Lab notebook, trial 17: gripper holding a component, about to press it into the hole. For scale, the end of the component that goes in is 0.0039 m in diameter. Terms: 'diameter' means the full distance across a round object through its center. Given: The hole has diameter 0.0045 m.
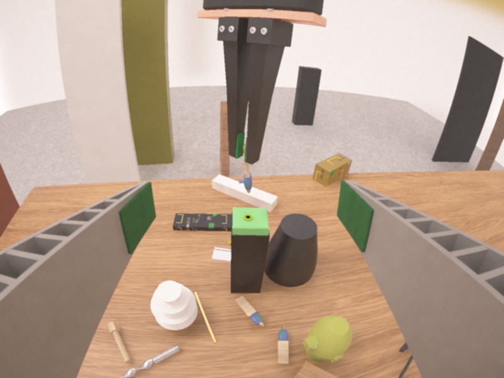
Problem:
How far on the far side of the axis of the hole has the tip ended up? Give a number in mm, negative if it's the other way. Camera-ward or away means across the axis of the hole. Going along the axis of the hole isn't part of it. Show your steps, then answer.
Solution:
Tip at (248, 192), hole at (248, 217)
Gap along the axis ≈ 25.7 mm
Pushed straight in, it lands at (247, 214)
Its miss has a component of 2.1 px away from the camera
Scale that way ≈ 0.72 px/mm
Offset = 2.1 / 0.72 = 2.9 mm
So: 2.9
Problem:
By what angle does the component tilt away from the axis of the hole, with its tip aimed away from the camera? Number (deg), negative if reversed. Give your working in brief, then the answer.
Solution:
If it were straight, the component would be seen about 53° from end-on
It's seen about 58° from end-on
Its back end leans 58 - 53 = 5° away from the camera, so its tip points toward the camera
So: -5
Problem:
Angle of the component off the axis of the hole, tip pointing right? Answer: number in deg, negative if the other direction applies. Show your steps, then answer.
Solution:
Tip at (248, 192)
30 mm back along its center line: (246, 161)
If it were straight, that would be at (250, 162)
The difference has a component of 4.6 px left
At about 1.24 px/mm, that's 4.6 / 1.24 = 3.7 mm
Its back end leans asin(3.7 / 30) = 7° that way, so its tip points right
So: 7
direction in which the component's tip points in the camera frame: [0.06, 0.85, 0.52]
